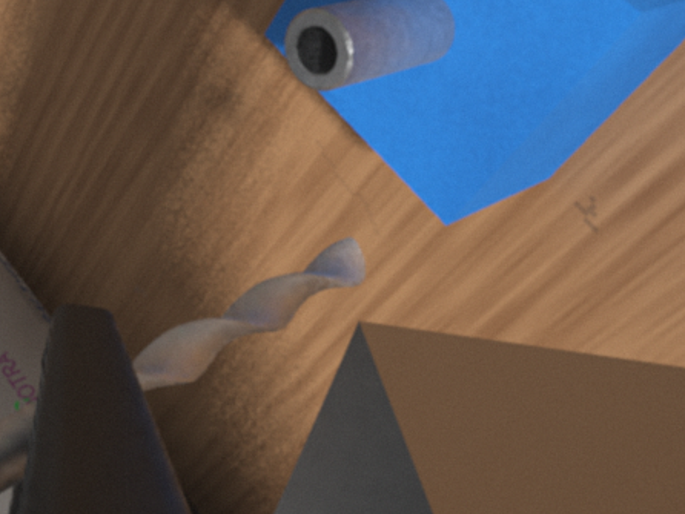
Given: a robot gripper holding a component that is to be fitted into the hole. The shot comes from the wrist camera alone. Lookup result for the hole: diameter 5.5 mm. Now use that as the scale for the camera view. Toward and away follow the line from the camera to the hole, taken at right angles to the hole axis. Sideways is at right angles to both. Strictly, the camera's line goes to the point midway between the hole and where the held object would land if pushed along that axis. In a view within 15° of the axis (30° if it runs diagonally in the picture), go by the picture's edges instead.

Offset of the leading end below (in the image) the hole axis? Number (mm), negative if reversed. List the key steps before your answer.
Leading end at (355,258), hole at (315,50)
Gap along the axis ≈ 2.5 mm
Pushed straight in, it lands at (370,252)
Its miss has a component of 208.8 px toward the bottom of the picture
Scale that way ≈ 9.45 px/mm
Offset = 208.8 / 9.45 = 22.1 mm
=> 22.1
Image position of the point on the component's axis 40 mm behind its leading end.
(57,423)
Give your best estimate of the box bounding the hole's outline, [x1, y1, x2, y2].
[295, 26, 336, 74]
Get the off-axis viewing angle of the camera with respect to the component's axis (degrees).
44 degrees
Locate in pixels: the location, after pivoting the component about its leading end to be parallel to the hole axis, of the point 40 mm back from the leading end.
(53,395)
